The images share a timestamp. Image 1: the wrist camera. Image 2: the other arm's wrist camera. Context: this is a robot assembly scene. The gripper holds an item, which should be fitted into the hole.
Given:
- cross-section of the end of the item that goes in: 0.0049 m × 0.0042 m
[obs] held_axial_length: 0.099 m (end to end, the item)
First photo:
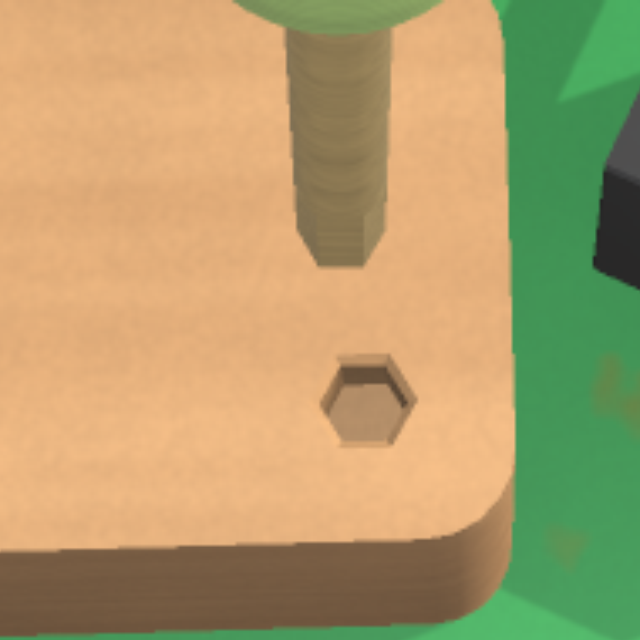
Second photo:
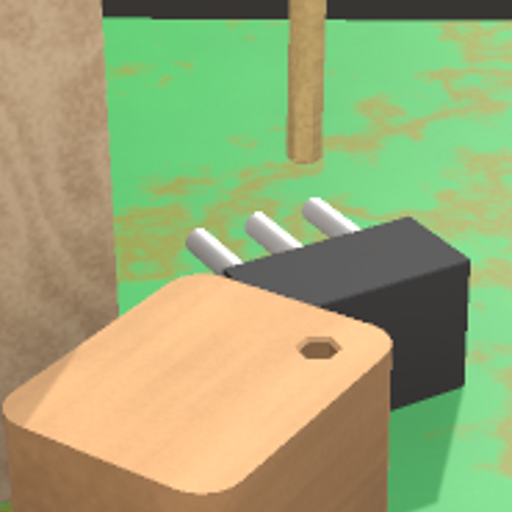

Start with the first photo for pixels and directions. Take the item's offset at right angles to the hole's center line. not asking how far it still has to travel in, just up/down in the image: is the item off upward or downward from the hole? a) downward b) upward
b
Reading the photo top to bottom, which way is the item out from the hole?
Toward the top
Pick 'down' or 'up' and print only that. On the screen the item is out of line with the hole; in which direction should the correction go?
down
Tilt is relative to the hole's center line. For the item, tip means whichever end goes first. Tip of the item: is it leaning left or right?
Left.
